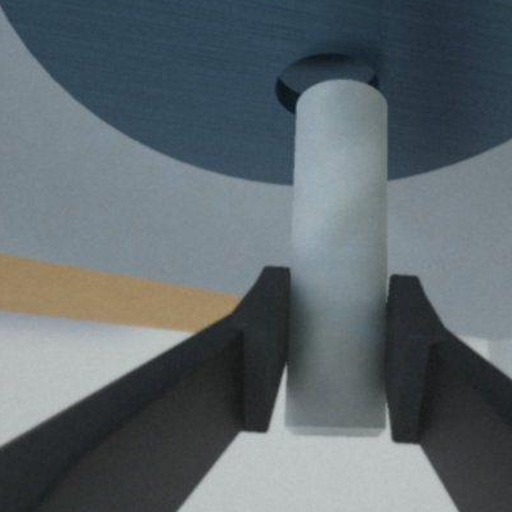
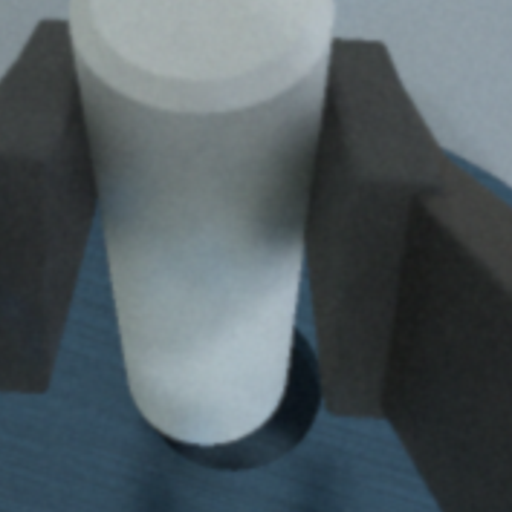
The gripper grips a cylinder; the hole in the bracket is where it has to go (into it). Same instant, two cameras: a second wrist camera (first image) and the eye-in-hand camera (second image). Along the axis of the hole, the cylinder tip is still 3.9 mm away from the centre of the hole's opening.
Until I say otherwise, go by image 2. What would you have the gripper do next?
Tilt the cylinder's back end 3° left, pivoting on its leading end. Shift the cylinder 3.8 mm right. Then slide it straight in.
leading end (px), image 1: (342, 103)
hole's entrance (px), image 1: (327, 90)
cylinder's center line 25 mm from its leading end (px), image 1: (340, 190)
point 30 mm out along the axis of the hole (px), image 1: (330, 195)
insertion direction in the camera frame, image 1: [-0.02, -0.98, 0.18]
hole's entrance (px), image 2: (232, 383)
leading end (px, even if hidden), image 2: (206, 373)
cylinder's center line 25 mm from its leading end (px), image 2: (205, 300)
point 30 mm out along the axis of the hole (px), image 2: (224, 296)
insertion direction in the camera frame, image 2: [0.08, 0.55, 0.83]
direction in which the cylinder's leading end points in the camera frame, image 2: [0.03, 0.54, 0.84]
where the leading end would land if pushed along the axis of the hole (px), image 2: (208, 382)
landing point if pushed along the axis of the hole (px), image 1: (341, 90)
